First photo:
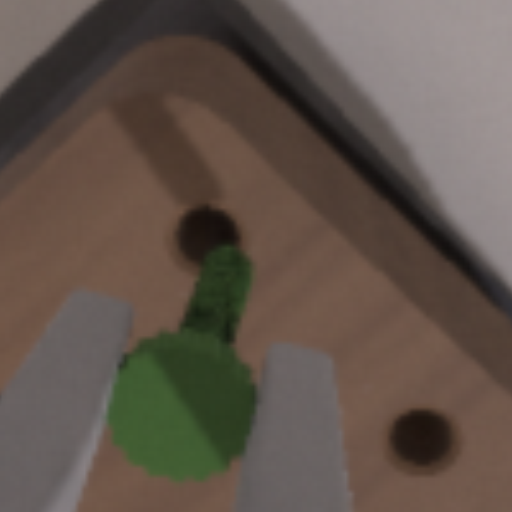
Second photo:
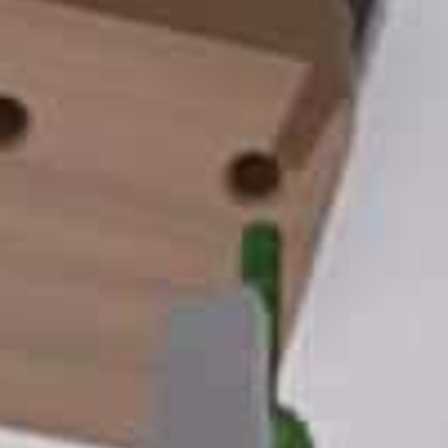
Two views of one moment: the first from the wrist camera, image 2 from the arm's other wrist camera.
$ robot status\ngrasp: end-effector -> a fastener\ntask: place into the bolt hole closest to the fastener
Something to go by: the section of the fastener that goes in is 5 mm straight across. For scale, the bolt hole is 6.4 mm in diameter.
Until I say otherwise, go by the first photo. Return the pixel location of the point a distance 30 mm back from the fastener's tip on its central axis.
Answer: (188, 387)

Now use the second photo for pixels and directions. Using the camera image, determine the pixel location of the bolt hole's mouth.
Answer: (255, 178)

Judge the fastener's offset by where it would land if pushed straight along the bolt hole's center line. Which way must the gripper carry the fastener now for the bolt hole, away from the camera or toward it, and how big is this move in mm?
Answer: Toward the camera, 2.5 mm.

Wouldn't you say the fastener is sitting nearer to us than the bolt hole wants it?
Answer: No

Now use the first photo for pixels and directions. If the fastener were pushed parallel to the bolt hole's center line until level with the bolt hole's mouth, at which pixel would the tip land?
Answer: (234, 244)

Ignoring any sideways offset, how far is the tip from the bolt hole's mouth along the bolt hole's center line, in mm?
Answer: 7.4 mm

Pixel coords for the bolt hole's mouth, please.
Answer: (206, 239)

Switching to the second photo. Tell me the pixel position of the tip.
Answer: (261, 237)

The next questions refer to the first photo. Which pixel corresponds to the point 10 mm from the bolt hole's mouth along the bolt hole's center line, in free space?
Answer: (197, 273)

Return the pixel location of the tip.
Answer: (228, 269)

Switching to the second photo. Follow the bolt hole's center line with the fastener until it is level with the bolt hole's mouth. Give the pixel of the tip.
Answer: (264, 197)

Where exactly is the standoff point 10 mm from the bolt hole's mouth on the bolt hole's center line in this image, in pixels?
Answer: (251, 232)

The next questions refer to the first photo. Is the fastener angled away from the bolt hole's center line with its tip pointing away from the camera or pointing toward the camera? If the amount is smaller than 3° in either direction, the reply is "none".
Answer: none

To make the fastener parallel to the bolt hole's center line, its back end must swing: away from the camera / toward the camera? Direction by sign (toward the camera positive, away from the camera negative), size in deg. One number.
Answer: 0
